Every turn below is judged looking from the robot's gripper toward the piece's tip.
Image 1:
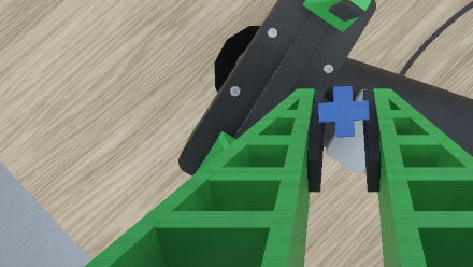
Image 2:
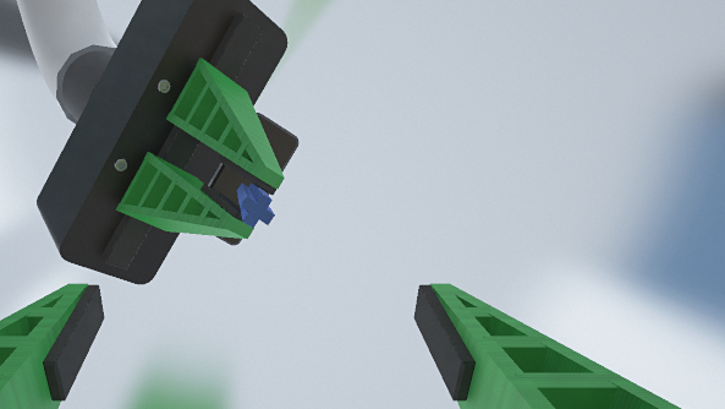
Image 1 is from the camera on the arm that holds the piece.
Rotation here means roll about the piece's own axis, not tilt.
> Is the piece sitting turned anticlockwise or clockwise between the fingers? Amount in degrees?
Anticlockwise, 3 degrees
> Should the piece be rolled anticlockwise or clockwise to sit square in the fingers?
Clockwise
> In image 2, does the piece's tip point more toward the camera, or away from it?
Toward
